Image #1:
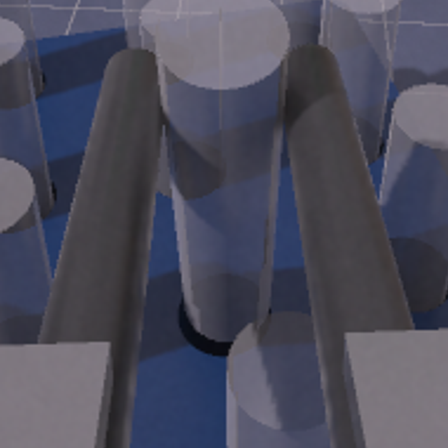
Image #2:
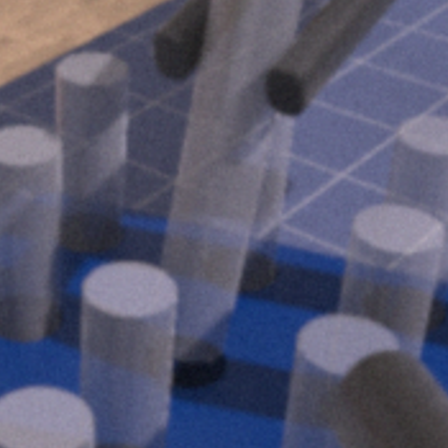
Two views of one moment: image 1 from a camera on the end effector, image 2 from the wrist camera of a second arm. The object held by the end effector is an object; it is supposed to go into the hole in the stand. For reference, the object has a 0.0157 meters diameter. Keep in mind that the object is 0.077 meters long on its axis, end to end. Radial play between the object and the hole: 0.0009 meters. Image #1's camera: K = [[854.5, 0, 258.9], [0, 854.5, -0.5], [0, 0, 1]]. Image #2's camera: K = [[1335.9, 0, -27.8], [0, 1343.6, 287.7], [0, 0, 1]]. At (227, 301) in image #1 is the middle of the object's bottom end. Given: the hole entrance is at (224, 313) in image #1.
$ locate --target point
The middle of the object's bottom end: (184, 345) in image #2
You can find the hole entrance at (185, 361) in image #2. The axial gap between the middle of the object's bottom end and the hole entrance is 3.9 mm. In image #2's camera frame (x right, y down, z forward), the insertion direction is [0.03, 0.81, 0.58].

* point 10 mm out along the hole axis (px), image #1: (224, 280)
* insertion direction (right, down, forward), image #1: [-0.02, 0.81, 0.59]
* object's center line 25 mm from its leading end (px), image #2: (207, 235)
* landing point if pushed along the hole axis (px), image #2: (183, 360)
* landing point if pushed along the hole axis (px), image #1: (227, 313)
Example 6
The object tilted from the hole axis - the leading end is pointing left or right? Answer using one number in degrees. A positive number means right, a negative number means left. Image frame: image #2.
-6
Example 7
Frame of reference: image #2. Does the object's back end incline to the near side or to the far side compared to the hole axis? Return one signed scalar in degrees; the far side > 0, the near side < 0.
10
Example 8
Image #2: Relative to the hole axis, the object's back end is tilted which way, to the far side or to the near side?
far side
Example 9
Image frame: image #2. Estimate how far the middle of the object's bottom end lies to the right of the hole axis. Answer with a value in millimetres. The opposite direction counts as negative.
0
